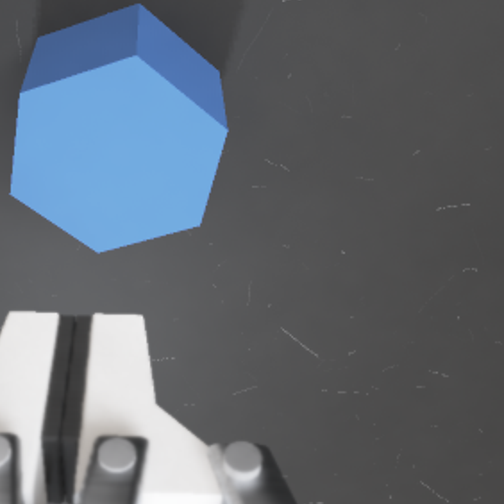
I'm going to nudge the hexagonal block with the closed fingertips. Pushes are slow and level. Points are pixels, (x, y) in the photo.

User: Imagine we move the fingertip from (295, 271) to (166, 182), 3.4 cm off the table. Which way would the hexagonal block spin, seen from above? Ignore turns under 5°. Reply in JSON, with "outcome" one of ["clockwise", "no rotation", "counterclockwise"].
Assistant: {"outcome": "no rotation"}
